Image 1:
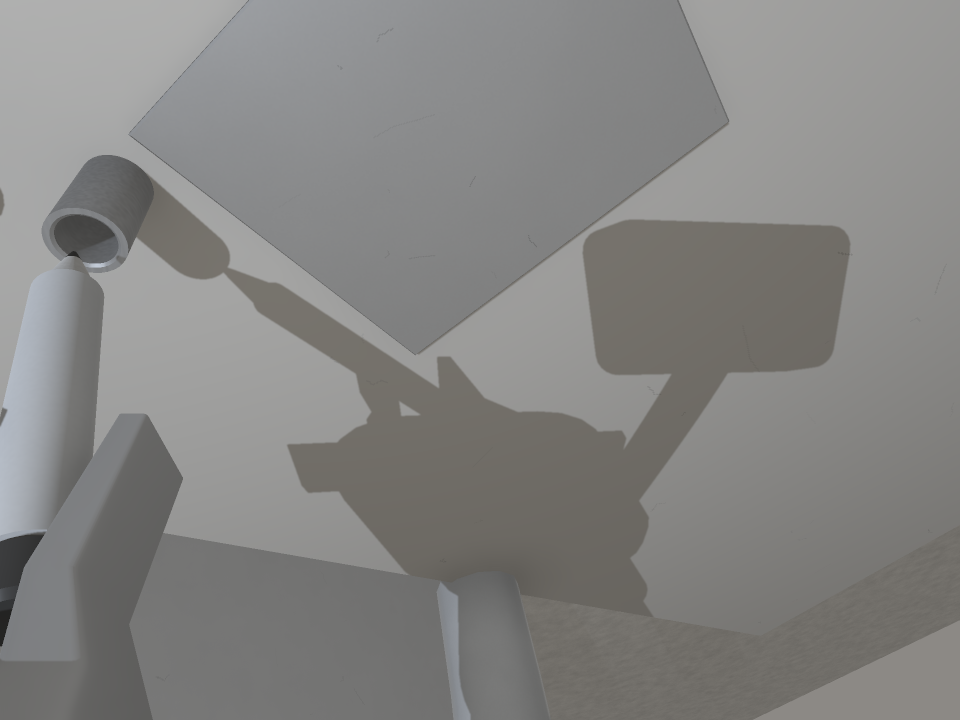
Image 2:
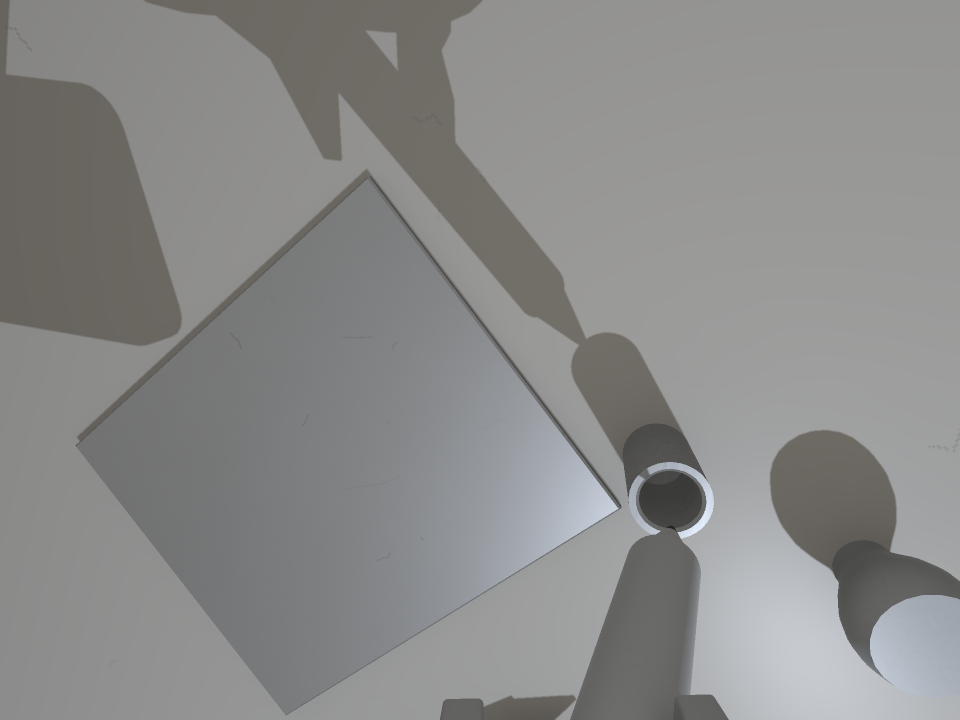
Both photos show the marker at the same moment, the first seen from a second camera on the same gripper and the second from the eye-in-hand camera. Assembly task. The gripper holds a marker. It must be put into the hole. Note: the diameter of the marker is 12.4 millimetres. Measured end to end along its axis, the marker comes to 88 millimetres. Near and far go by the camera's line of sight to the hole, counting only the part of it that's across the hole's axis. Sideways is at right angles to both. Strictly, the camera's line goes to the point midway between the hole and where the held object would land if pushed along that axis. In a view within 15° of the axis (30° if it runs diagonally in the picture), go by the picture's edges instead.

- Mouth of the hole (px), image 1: [86, 241]
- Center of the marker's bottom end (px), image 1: [74, 253]
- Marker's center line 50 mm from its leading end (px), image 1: [51, 406]
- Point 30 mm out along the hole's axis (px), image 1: [41, 319]
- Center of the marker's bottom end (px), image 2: [671, 528]
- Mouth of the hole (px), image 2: [670, 501]
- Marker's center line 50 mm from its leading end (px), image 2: [634, 700]
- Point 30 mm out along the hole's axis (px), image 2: [693, 575]
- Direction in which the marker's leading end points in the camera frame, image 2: [0.39, -0.15, 0.91]
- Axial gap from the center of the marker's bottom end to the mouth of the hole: 8.8 mm
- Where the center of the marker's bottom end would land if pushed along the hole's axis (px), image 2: [666, 509]
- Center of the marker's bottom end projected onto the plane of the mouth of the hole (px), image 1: [85, 233]

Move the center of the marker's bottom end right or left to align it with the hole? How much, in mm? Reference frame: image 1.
Right, 0.8 mm

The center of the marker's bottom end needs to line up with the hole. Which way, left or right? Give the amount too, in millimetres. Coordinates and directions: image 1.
Right, 0.8 mm

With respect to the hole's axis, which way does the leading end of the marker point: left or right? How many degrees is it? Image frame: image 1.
Left, 9.0°

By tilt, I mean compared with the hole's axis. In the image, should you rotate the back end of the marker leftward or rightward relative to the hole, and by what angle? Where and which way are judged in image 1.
Leftward, 9.0°

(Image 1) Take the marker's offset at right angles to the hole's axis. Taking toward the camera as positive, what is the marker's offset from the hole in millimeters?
2.0 mm

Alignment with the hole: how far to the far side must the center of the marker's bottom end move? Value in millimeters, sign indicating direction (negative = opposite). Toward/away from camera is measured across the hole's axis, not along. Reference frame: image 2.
-1.7

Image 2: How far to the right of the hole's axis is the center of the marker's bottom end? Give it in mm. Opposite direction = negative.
-1.4
